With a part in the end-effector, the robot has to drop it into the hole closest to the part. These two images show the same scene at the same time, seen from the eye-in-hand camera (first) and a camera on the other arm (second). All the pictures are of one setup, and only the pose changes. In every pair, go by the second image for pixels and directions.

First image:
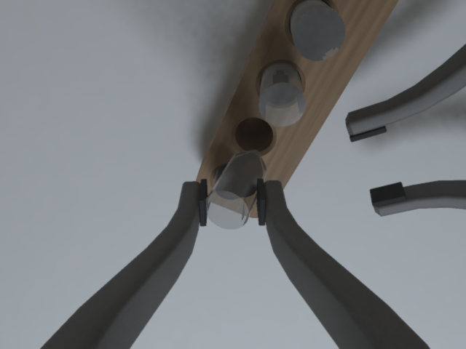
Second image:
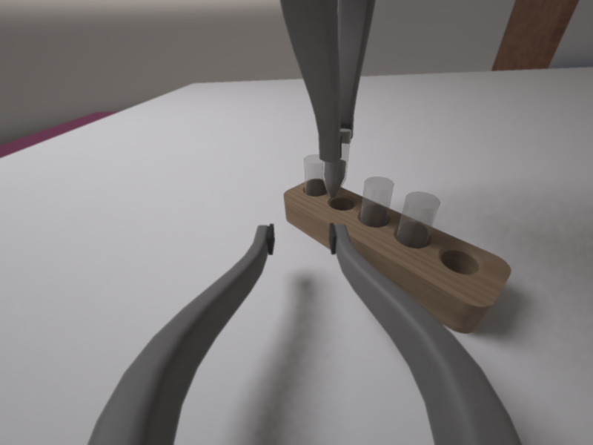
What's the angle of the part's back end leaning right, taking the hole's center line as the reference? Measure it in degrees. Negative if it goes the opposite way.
2.7
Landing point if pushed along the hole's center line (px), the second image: [332, 201]

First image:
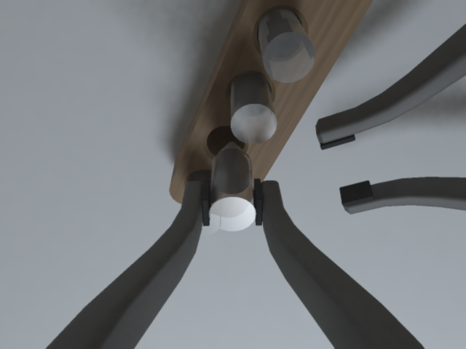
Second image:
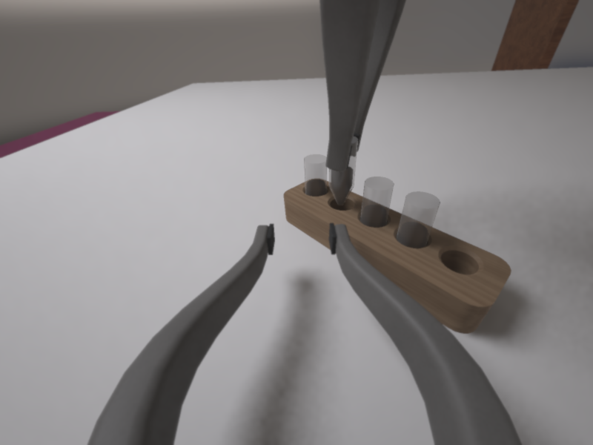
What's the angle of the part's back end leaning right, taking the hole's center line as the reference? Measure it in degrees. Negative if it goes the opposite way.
0.0
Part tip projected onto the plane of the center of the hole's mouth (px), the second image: [340, 204]

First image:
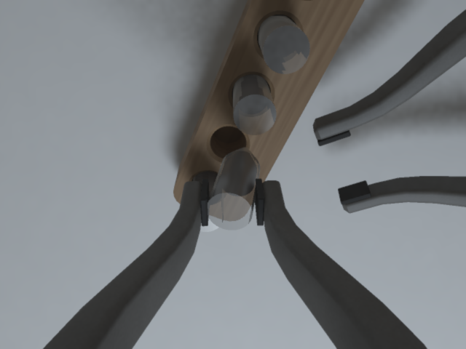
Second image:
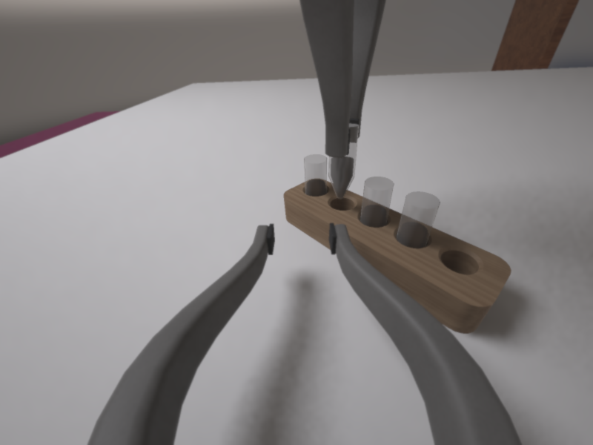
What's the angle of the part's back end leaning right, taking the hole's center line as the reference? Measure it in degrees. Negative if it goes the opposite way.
0.3
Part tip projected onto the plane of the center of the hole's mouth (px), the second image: [339, 208]

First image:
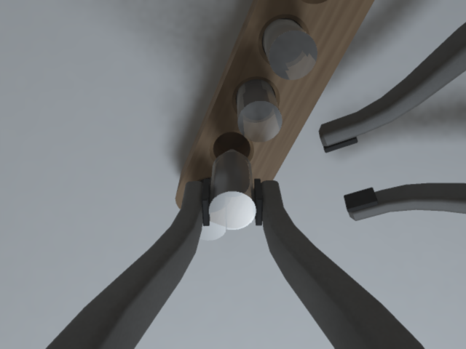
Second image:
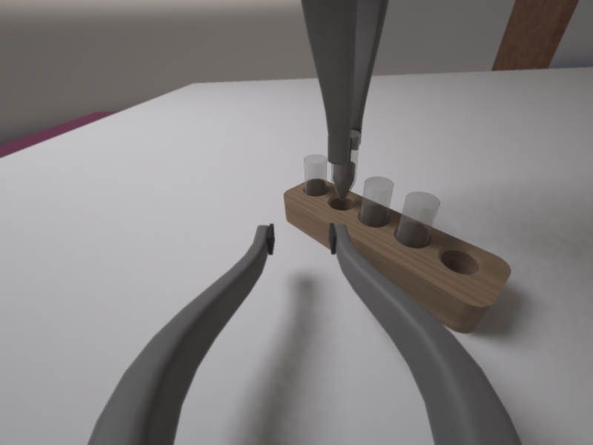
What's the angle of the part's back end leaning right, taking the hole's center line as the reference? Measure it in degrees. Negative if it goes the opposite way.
0.0
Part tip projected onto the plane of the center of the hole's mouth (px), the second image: [342, 202]

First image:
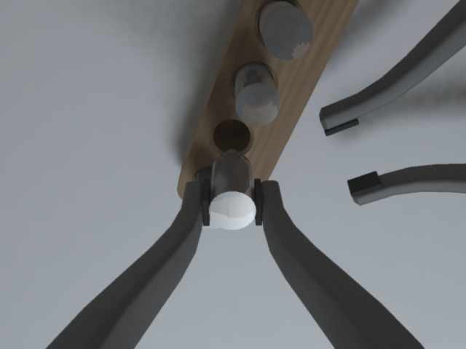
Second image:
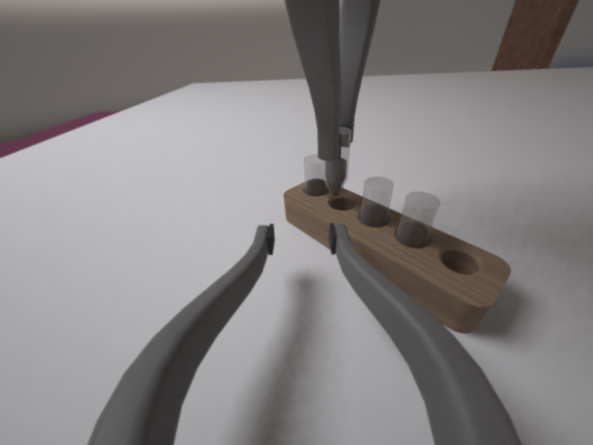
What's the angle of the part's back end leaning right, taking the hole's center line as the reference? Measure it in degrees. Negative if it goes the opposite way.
0.0
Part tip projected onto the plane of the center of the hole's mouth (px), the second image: [334, 200]

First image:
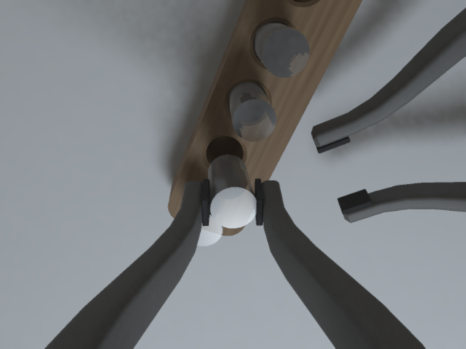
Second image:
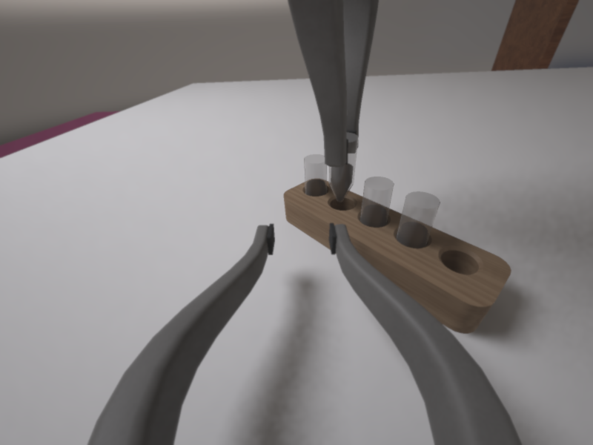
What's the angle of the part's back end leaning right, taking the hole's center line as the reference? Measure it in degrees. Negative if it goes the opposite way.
0.9
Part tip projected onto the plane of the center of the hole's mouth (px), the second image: [339, 201]
